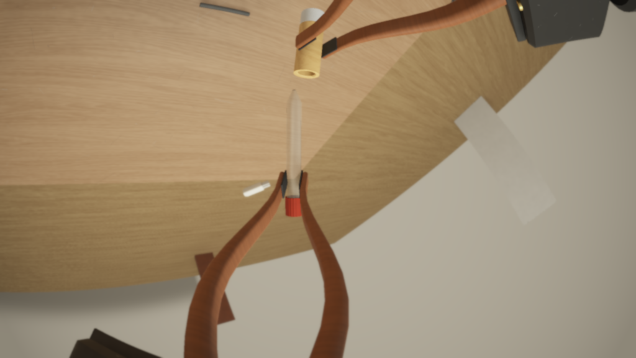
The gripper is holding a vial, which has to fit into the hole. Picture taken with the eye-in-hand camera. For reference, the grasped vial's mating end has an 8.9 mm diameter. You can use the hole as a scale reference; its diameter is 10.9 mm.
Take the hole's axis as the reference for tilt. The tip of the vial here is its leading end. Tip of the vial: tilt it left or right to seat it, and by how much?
Right by 5°

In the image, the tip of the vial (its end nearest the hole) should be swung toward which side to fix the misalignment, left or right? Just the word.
right

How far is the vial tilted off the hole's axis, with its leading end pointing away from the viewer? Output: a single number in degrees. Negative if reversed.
-2
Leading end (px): (294, 90)
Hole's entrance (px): (306, 74)
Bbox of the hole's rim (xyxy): [297, 71, 315, 76]
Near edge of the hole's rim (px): (306, 71)
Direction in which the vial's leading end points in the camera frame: [0.00, -1.00, -0.10]
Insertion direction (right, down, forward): [0.09, -0.99, -0.06]
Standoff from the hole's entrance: 11.7 mm
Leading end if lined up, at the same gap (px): (304, 91)
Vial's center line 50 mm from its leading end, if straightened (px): (286, 172)
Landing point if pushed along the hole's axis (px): (296, 72)
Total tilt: 6°
